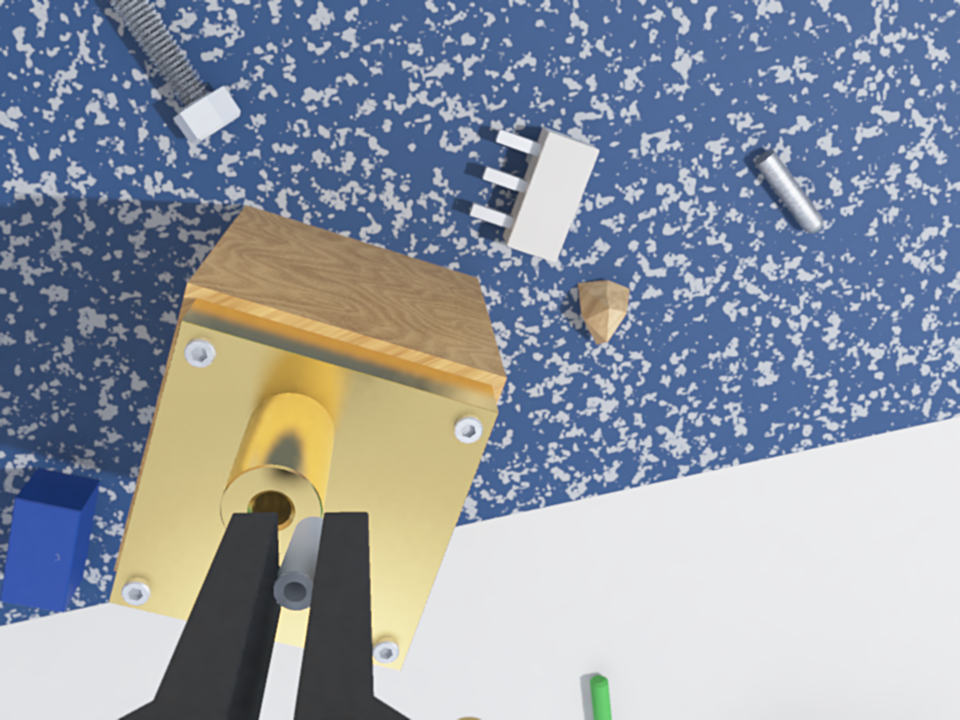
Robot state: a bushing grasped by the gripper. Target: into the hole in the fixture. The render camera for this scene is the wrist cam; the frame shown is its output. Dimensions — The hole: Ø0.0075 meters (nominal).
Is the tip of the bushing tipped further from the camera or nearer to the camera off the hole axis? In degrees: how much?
1 degree further
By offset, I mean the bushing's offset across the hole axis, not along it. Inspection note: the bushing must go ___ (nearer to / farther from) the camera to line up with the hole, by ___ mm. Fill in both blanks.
Farther from, 4 mm
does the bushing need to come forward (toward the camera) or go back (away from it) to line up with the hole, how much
back, 4 mm
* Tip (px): (314, 534)
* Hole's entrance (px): (271, 511)
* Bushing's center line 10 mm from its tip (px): (304, 563)
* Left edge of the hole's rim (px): (251, 507)
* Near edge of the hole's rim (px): (274, 494)
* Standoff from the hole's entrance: 12 mm
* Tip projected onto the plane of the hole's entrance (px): (319, 501)
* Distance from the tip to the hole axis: 9 mm
